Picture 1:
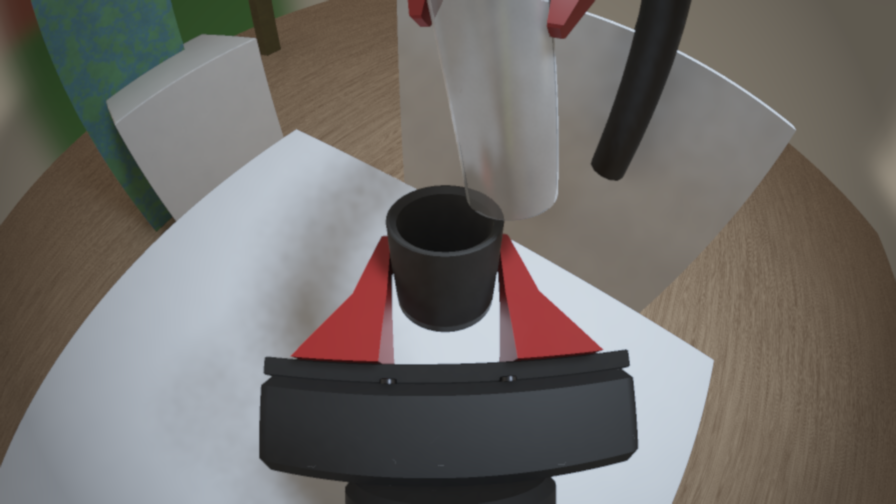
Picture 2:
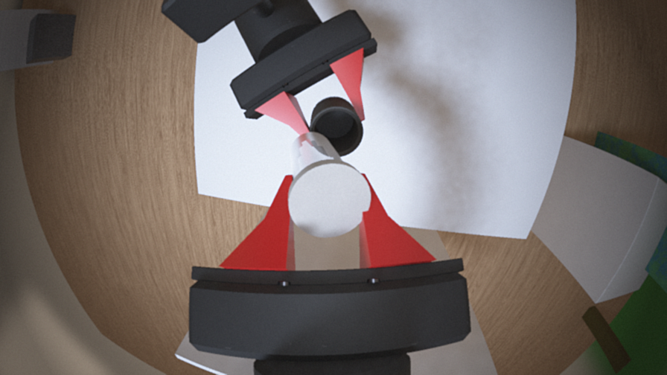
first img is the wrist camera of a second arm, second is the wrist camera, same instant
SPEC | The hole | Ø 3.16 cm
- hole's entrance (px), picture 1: (444, 214)
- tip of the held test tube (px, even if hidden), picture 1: (512, 193)
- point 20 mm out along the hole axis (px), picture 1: (444, 158)
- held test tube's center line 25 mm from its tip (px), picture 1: (505, 119)
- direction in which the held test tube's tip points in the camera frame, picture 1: [0.18, 0.70, 0.69]
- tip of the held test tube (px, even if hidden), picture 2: (310, 152)
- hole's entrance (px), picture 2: (336, 133)
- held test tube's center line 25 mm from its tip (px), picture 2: (315, 164)
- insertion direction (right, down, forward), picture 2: [-0.05, -0.53, 0.85]
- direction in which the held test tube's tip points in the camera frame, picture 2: [-0.19, -0.41, 0.89]
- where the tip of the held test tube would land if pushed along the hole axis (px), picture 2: (311, 148)
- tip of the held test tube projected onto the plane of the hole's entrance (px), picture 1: (509, 212)
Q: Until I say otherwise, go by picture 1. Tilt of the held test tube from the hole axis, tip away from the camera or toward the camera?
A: away
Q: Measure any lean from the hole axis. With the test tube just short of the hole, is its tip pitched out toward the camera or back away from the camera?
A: Back away from the camera
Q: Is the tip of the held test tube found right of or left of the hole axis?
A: right
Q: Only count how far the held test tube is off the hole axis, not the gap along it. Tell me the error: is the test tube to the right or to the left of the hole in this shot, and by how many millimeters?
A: To the right, 20.7 millimeters
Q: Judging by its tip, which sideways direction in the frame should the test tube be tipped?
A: Left
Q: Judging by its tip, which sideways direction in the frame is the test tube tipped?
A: Right
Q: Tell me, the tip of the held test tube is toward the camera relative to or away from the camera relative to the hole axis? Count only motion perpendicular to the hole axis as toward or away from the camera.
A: away
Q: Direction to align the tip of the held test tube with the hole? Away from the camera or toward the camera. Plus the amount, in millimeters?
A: 3.7 mm toward
